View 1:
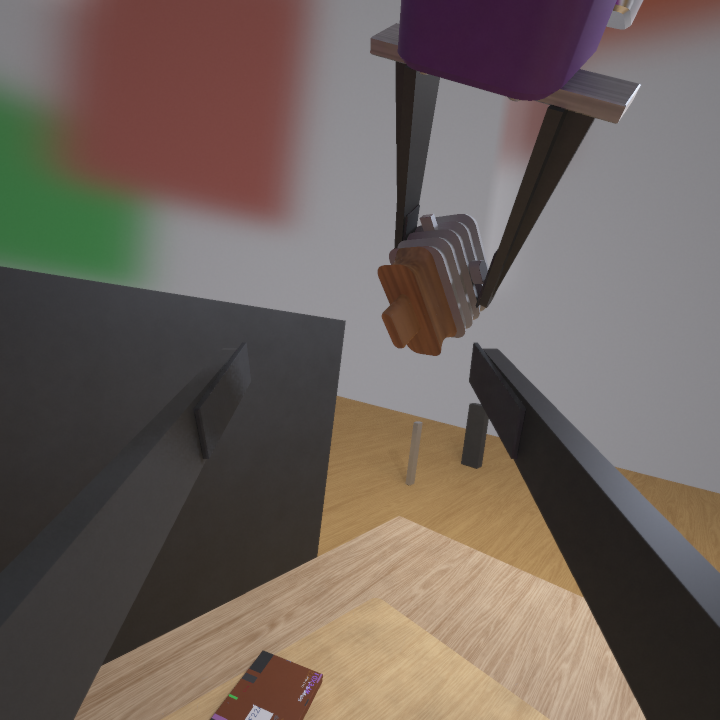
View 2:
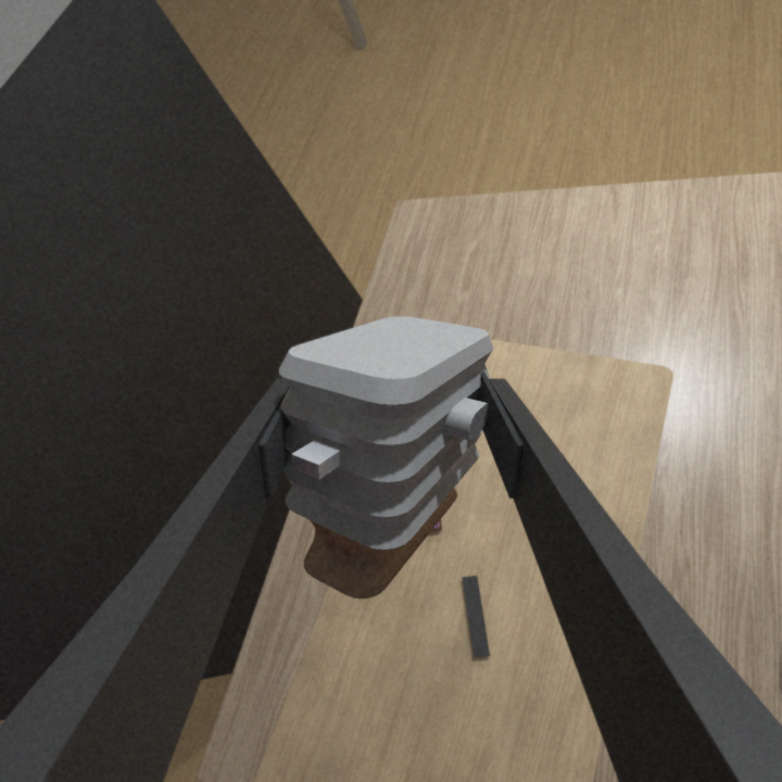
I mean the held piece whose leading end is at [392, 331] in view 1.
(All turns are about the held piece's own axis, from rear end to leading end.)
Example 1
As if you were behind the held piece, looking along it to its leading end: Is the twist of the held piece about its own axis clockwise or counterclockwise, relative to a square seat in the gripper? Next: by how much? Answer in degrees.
clockwise, 31°
